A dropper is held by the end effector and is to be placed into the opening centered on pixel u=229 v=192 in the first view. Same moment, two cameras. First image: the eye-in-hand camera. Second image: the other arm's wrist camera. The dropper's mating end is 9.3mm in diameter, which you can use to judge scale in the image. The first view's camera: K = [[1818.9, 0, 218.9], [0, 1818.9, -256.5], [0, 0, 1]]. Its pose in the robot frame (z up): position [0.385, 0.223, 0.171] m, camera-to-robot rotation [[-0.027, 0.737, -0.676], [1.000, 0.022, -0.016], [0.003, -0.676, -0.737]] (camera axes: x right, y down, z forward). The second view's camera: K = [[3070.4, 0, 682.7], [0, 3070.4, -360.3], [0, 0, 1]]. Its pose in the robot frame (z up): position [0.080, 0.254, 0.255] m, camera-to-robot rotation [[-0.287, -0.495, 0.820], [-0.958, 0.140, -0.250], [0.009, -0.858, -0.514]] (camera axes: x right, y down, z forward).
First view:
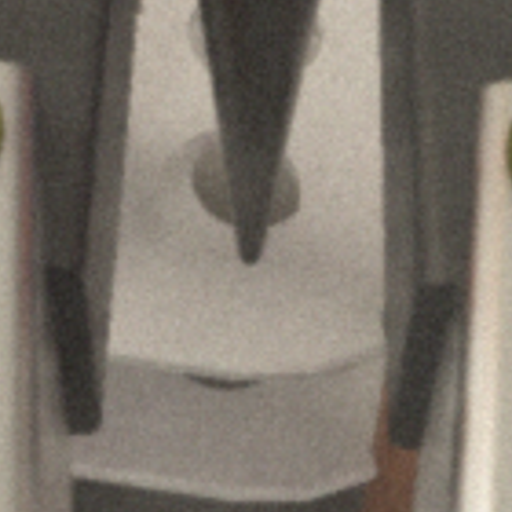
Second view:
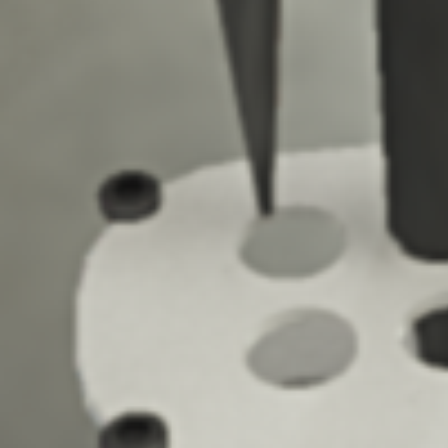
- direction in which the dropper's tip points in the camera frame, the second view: [-0.01, 0.86, 0.51]
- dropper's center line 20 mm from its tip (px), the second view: (253, 56)

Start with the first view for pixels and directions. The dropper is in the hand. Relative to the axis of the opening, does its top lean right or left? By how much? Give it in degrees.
0°
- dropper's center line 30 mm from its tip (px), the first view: (257, 31)
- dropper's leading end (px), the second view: (266, 211)
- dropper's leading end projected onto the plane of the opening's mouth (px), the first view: (250, 254)
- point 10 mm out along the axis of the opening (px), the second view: (286, 165)
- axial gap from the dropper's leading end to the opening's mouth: 0.1 mm
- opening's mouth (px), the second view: (292, 242)

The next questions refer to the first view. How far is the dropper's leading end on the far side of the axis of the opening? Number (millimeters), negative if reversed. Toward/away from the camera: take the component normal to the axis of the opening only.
-5.2

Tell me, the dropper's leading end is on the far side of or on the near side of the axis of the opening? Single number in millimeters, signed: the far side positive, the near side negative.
-5.2
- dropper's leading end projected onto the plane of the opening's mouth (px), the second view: (266, 212)
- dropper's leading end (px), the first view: (250, 253)
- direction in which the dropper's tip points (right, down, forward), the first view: [0.00, 0.68, 0.74]

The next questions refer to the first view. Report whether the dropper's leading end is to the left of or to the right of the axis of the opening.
right

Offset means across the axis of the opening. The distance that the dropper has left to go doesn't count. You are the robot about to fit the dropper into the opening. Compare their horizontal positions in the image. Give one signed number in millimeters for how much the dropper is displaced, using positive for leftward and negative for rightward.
-1.7 mm

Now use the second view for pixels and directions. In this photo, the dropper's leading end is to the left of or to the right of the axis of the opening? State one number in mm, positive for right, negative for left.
-2.4

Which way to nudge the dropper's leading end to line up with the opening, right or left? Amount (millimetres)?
right, 2.4 mm
